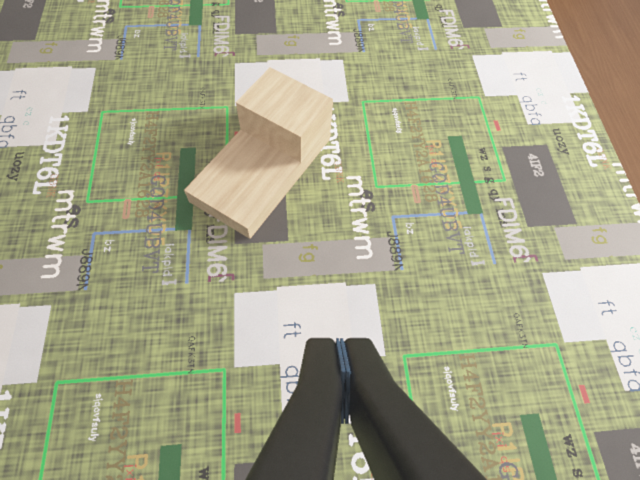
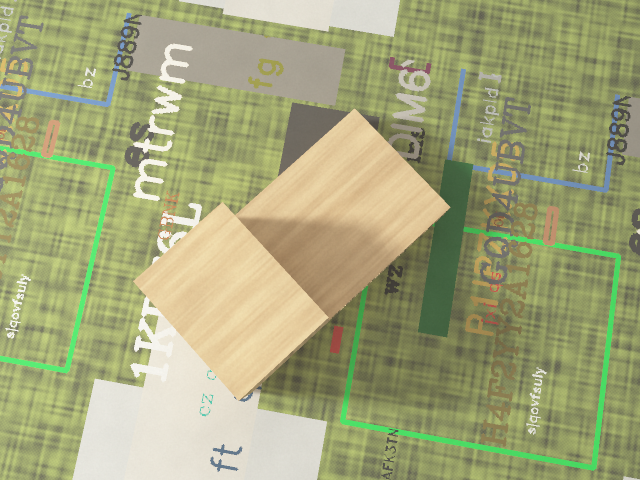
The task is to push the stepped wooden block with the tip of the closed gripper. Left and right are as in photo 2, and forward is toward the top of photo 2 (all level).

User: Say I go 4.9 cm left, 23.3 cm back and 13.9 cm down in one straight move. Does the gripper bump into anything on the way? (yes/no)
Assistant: yes
